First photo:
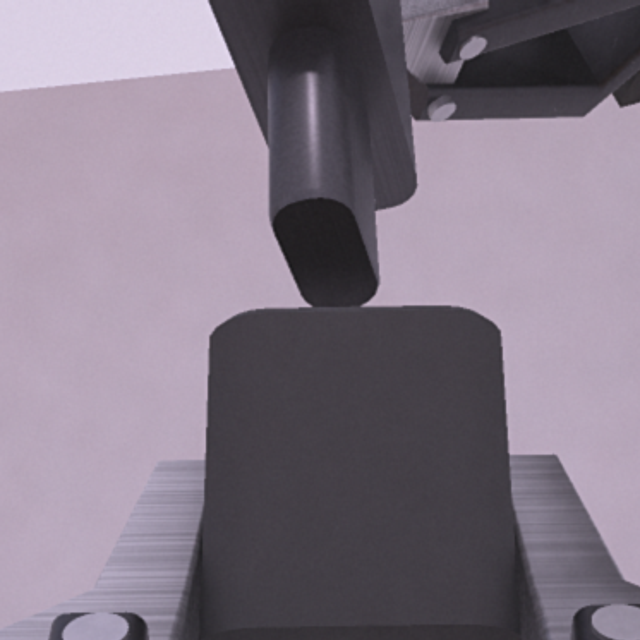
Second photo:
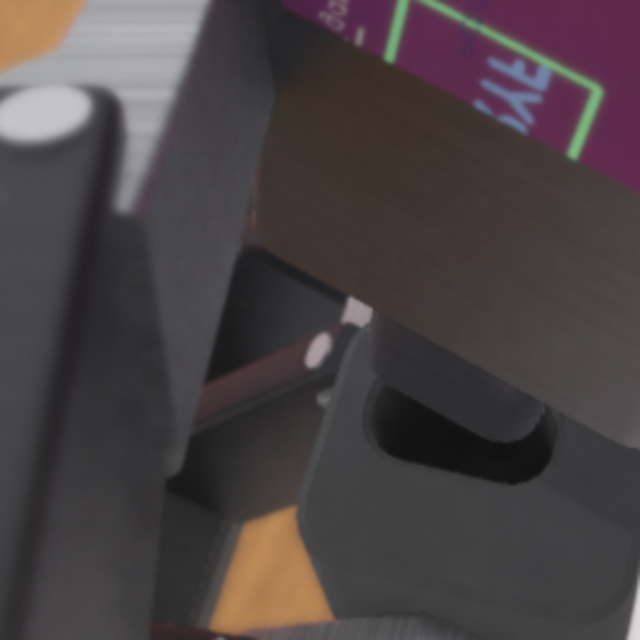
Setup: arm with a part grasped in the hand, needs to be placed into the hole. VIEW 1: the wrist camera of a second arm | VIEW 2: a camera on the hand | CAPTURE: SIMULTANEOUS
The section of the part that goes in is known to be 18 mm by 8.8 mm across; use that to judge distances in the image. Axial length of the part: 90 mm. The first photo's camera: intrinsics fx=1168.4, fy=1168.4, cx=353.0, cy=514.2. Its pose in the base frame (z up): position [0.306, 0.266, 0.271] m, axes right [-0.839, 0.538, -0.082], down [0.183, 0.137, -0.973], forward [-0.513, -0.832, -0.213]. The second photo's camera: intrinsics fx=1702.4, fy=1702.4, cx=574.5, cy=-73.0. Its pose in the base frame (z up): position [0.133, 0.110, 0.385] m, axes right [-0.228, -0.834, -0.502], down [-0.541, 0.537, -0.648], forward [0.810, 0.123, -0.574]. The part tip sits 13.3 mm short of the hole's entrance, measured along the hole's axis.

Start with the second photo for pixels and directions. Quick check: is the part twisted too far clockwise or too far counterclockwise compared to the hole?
clockwise
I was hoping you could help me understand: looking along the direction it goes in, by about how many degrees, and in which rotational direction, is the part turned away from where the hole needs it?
13° clockwise
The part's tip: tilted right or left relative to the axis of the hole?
Left
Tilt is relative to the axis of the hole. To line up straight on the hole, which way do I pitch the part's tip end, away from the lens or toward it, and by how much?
Toward the lens, 2°
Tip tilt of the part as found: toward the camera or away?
As found, the tip is tilted 2° away from the camera.
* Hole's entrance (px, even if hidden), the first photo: (326, 374)
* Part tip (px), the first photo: (326, 257)
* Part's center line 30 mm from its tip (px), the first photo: (319, 58)
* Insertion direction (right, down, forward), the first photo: [0.01, 0.94, -0.34]
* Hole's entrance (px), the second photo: (463, 422)
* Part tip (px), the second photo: (456, 373)
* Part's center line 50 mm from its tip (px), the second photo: (537, 115)
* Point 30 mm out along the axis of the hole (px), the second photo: (447, 299)
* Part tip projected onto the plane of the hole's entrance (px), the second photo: (462, 423)
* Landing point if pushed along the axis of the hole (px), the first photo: (327, 374)
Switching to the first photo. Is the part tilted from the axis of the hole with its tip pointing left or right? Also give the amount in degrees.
Right, 1°
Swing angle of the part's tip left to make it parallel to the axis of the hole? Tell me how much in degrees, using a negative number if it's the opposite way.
1
